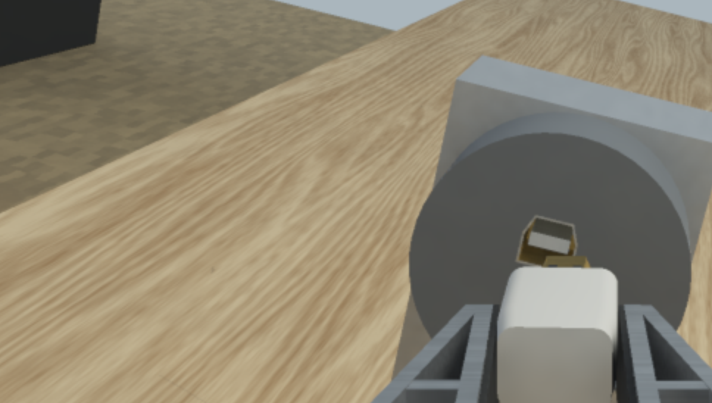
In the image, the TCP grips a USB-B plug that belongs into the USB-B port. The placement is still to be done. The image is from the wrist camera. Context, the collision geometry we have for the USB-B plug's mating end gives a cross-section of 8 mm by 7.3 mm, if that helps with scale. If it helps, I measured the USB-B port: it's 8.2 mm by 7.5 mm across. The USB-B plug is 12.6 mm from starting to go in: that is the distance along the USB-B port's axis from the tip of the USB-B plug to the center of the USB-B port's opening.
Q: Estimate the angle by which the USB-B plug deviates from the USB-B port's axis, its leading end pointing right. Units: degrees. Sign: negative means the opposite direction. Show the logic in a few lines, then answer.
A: Leading end at [566, 279]
30 mm back along its center line: [556, 356]
If it were straight, that would be at [546, 356]
The difference has a component of 9.0 px right
At about 8.17 px/mm, that's 9.0 / 8.17 = 1.1 mm
Its rear end leans asin(1.1 / 30) = 2° that way, so its leading end points left
So: -2
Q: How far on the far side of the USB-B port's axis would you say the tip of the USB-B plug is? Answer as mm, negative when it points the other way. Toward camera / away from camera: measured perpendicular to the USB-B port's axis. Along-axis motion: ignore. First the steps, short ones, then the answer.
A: Leading end at [566, 279], USB-B port at [548, 244]
Gap along the axis ≈ 12.6 mm
Pushed straight in, it lands at [572, 253]
Its miss has a component of 2.5 px away from the camera
Scale that way ≈ 6.09 px/mm
Offset = 2.5 / 6.09 = 0.4 mm
So: +0.4
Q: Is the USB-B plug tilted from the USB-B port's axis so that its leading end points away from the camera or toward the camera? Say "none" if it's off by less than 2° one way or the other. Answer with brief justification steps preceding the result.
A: If it were straight, the USB-B plug would be seen about 19° from end-on
It's seen about 18° from end-on
Its rear end leans 19 - 18 = 1° toward the camera, so its leading end points away from the camera
So: none
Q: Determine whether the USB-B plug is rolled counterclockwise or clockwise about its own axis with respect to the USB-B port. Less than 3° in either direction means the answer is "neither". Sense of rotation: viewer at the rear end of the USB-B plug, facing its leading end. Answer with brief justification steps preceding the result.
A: Across its leading end, its midline runs from [539, 278] to [593, 279]
Matched to the USB-B port, that would run from [539, 273] to [592, 285]
So it's rolled about 13° counterclockwise
So: Counterclockwise
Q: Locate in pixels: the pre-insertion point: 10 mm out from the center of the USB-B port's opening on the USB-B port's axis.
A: [542, 263]
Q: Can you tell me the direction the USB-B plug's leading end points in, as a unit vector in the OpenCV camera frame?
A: [0.02, -0.22, 0.98]
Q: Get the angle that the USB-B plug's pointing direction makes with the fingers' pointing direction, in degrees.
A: 3°
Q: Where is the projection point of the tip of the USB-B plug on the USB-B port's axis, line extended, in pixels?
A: [540, 269]
